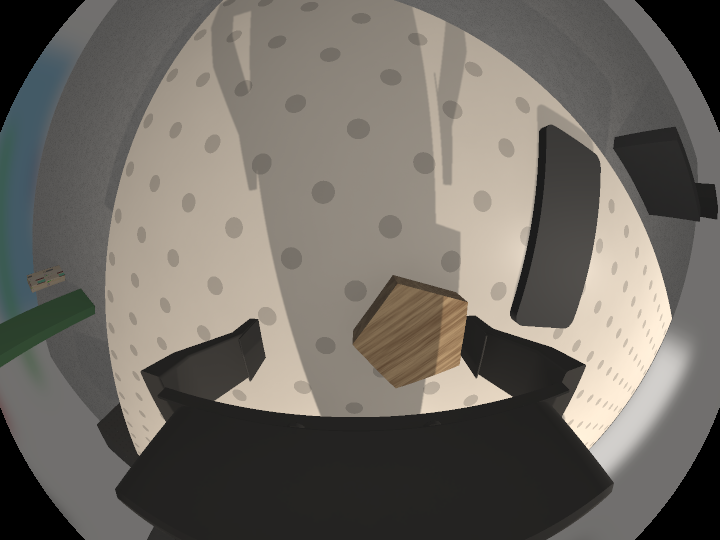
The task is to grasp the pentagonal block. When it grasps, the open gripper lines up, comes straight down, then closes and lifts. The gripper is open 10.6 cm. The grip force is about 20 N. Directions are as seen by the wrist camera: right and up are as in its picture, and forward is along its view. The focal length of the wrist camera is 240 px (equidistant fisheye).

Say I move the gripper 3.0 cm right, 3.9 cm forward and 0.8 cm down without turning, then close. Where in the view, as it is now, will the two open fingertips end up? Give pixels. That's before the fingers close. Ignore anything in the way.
[327, 336] and [477, 329]

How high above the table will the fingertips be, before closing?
0.8 cm

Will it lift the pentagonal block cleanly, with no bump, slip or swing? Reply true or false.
true

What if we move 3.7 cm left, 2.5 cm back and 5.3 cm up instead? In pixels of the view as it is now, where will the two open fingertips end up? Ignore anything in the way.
[176, 236] and [406, 223]

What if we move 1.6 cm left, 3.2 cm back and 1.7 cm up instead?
[200, 316] and [463, 318]

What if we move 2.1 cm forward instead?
[275, 329] and [449, 327]

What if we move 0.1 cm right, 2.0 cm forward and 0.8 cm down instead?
[277, 342] and [451, 340]

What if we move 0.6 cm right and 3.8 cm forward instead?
[291, 323] and [448, 320]

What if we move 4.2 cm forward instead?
[285, 322] and [438, 320]
